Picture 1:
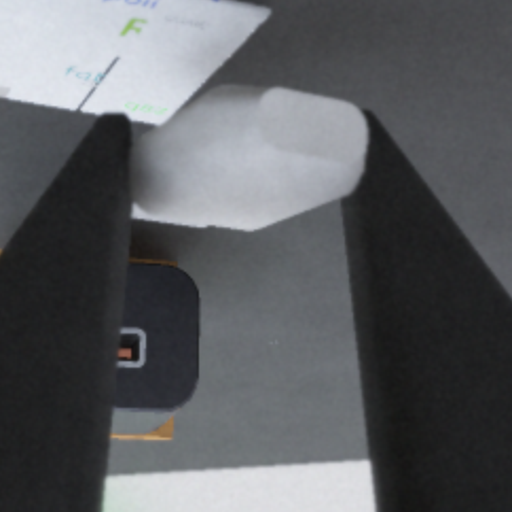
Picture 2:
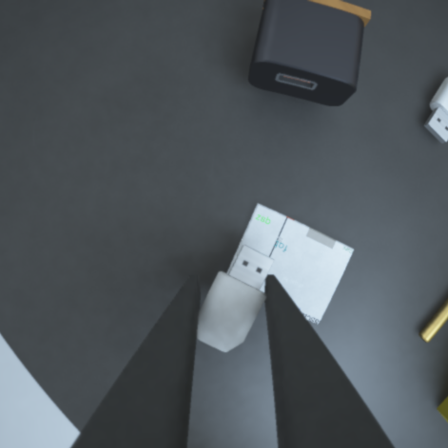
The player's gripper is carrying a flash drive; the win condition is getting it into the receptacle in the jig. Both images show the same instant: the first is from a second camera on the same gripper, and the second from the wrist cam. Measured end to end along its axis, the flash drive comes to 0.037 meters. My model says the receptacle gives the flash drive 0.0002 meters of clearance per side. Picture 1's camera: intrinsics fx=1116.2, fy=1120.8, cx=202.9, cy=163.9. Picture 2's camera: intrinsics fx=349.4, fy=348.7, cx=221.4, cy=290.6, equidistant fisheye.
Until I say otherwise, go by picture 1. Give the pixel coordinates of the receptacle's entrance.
(104, 346)

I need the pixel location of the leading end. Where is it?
(160, 204)

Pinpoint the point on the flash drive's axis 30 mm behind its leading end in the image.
(278, 143)

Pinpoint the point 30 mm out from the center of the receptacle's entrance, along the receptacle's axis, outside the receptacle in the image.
(124, 305)

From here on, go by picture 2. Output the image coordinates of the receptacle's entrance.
(296, 81)

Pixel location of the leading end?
(258, 252)

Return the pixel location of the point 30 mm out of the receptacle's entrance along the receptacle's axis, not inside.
(280, 159)

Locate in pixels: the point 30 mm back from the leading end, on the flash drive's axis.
(220, 327)

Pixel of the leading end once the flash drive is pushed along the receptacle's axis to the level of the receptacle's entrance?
(292, 86)

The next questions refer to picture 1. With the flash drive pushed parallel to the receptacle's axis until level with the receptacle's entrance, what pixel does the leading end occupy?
(107, 318)

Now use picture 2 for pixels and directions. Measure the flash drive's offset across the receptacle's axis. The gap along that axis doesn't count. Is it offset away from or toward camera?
Away

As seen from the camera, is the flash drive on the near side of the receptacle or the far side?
far

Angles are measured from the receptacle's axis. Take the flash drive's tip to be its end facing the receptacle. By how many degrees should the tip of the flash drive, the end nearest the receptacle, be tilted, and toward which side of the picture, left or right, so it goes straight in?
14° to the left

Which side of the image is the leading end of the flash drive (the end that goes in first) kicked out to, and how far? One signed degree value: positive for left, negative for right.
-14°

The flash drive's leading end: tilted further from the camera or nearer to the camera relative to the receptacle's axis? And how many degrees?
Further, 7°

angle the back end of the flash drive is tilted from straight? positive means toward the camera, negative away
+7°

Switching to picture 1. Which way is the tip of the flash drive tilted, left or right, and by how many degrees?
Left, 15 degrees
